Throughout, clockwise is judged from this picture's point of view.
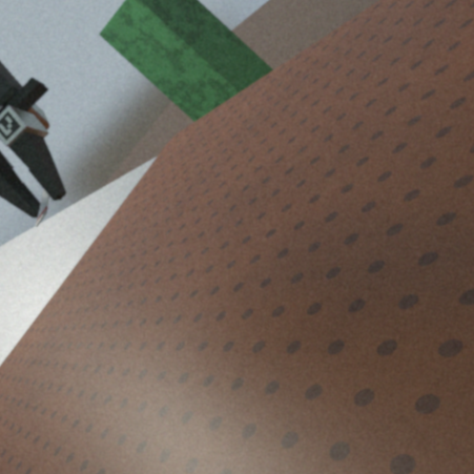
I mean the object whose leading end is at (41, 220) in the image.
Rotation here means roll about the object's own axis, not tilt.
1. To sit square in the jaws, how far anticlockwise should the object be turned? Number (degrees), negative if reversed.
-13
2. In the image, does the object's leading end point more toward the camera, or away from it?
Toward
